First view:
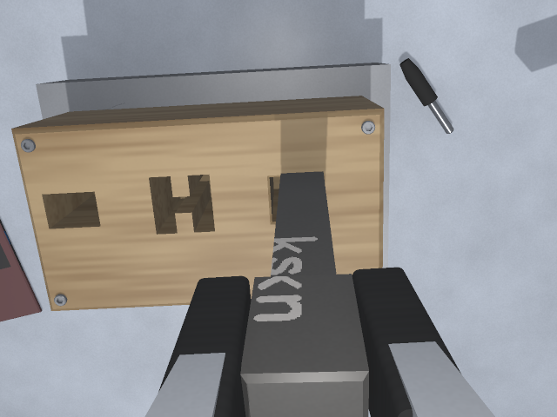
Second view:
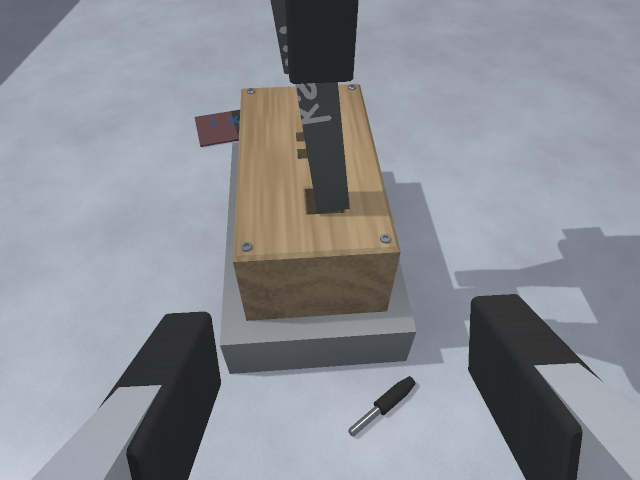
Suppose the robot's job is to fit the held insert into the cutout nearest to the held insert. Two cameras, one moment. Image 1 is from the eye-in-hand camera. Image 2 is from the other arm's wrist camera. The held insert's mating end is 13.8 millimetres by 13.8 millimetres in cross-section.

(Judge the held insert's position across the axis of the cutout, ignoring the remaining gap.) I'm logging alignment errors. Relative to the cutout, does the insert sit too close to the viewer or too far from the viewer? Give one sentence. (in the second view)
It sits too close to the viewer.

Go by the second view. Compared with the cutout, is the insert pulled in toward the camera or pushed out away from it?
Pulled in

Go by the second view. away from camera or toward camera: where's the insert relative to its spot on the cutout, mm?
toward camera, 3 mm

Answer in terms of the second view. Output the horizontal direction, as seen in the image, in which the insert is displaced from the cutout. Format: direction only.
right

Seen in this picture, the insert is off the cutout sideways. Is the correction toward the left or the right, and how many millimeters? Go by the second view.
Toward the left, 3 mm

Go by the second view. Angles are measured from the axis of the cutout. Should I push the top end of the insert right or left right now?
Right

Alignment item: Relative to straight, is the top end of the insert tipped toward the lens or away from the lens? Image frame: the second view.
The top end is tipped 1.6° away from the lens.

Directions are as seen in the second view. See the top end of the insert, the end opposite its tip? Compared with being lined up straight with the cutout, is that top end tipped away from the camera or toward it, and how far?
Away from the camera, 1.6 degrees.

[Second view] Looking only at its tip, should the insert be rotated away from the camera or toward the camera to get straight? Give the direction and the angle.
Away from the camera, 1.6°
